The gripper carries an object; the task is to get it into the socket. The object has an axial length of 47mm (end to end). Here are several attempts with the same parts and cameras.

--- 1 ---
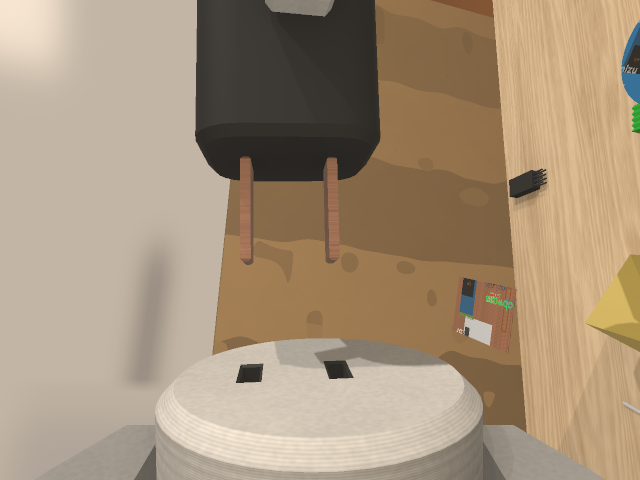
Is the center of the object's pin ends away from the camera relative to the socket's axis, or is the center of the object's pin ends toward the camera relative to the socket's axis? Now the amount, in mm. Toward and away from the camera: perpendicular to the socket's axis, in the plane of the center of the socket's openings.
2 mm away
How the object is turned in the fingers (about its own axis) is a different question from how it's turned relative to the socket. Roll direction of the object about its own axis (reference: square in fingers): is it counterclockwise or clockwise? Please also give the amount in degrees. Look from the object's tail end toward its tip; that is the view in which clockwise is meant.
6° clockwise
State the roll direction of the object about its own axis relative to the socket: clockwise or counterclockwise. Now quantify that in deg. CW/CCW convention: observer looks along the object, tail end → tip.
0°
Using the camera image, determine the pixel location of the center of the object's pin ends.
[290, 262]
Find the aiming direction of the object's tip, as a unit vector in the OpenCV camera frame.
[0.02, 0.99, -0.13]
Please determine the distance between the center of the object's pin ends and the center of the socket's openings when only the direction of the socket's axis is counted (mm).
16

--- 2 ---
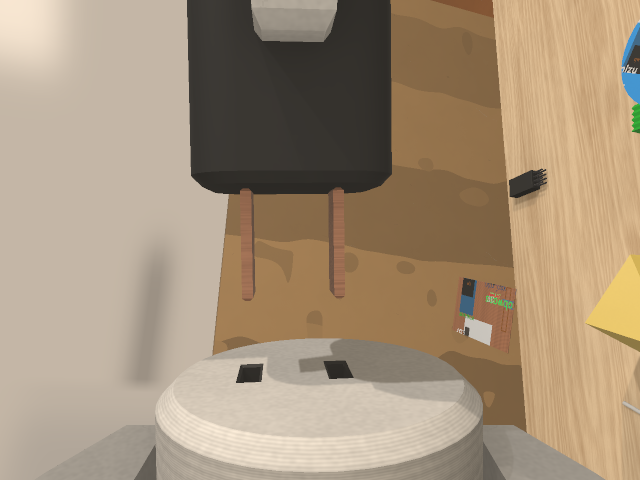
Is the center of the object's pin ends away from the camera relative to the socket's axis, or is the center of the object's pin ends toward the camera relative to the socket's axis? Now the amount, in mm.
0 mm
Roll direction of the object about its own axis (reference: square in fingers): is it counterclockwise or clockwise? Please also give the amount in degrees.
0°
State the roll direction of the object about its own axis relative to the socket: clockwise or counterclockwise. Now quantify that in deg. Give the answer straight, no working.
0°
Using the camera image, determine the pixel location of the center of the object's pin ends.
[293, 296]
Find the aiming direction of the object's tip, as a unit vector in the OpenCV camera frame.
[0.01, 1.00, 0.04]
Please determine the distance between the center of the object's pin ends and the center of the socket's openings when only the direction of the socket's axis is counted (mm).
11

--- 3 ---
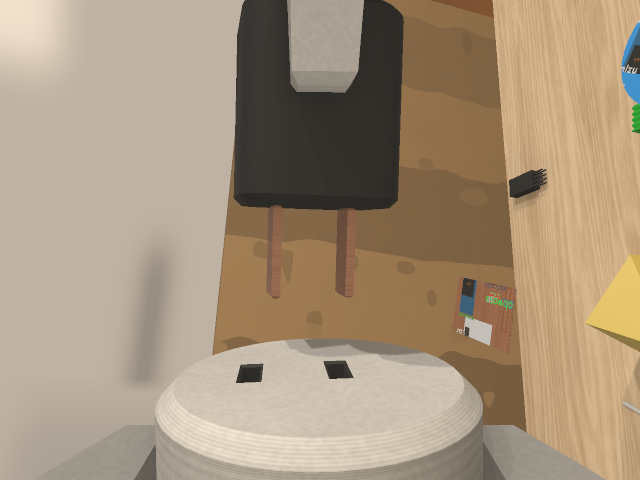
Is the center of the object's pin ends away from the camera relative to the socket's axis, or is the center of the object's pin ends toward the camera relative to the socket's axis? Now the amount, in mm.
14 mm away
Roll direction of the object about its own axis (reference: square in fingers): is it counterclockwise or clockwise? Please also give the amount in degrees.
9° counterclockwise
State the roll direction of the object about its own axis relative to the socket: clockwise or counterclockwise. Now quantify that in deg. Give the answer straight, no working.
9° counterclockwise
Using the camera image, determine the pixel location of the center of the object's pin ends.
[309, 295]
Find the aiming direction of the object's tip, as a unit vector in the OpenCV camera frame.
[-0.03, 1.00, 0.03]
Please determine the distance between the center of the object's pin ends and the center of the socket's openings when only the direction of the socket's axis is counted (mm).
9

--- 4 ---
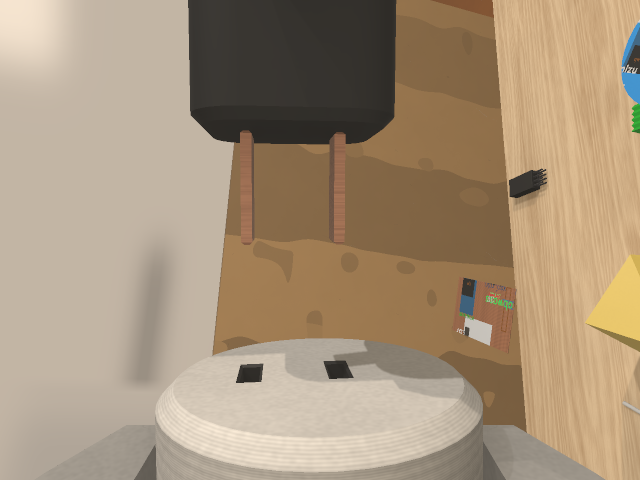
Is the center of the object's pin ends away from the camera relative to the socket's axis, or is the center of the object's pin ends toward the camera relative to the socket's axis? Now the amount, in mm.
0 mm
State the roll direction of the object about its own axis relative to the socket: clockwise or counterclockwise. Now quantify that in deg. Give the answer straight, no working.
0°
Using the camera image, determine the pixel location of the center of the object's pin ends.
[292, 242]
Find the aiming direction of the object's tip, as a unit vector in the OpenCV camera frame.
[0.00, 1.00, 0.08]
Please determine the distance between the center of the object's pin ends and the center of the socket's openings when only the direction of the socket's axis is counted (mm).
19
